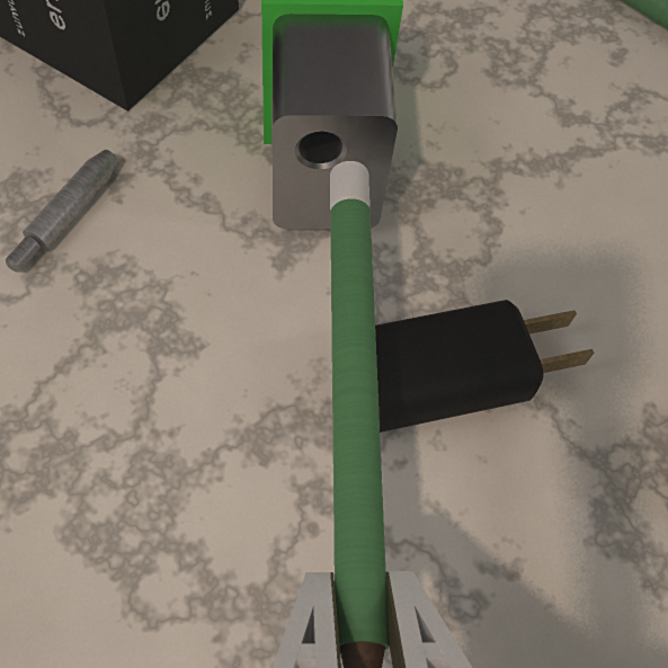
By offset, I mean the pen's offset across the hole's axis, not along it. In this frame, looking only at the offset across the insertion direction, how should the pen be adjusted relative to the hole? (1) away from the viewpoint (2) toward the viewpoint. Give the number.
1

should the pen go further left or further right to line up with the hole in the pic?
further left

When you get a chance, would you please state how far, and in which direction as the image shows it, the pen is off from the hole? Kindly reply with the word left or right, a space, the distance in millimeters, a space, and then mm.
right 7 mm

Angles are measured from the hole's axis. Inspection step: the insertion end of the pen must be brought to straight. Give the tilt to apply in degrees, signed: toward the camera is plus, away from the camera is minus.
4°

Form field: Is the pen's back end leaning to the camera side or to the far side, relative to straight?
The back end leans 4° to the camera side.

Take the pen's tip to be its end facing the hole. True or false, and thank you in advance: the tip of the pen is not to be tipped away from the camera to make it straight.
True
